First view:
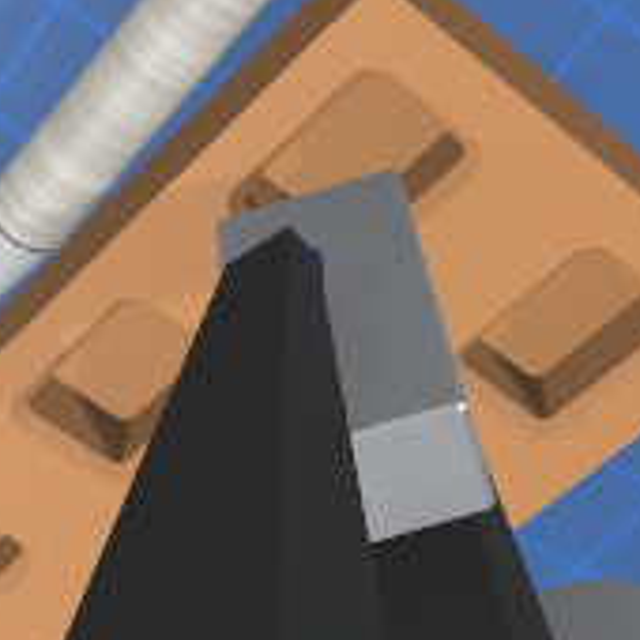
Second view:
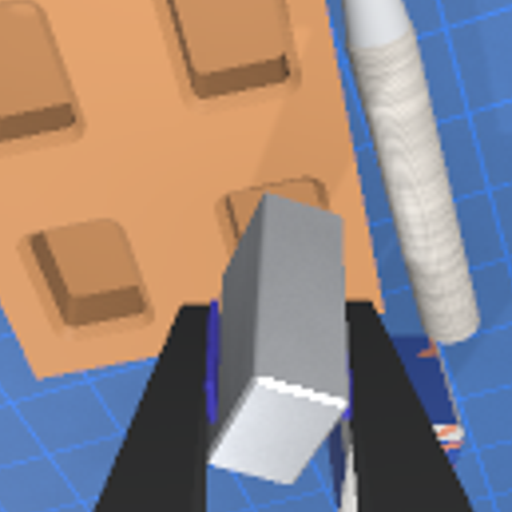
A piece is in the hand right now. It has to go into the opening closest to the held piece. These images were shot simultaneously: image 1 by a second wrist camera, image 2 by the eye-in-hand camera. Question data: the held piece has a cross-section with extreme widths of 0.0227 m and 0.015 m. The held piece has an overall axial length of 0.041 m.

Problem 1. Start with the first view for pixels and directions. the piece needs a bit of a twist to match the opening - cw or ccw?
ccw
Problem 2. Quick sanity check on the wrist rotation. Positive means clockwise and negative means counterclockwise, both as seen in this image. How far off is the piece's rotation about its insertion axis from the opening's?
32.4°
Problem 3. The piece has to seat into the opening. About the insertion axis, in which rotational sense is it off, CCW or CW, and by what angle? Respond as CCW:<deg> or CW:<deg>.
CW:32.4
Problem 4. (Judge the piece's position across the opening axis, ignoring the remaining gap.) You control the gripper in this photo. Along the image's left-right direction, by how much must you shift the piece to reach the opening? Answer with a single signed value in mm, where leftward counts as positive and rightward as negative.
-4.0 mm
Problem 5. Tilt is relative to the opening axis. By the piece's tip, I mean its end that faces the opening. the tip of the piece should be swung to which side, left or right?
right
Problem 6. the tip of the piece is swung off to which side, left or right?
left
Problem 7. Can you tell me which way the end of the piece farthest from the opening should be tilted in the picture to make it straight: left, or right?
Left
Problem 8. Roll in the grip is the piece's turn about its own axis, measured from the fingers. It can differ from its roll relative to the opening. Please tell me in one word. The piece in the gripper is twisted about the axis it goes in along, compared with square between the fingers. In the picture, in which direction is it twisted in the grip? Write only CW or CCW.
CW
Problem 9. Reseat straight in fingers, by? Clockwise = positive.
-22.2°
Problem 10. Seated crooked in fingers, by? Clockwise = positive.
+22.2°
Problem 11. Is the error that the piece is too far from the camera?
Yes
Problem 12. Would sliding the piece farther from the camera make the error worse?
Yes
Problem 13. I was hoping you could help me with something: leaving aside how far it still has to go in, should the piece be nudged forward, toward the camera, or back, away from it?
forward
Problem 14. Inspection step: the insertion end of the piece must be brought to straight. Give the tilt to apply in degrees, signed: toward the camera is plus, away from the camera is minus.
-1.9°
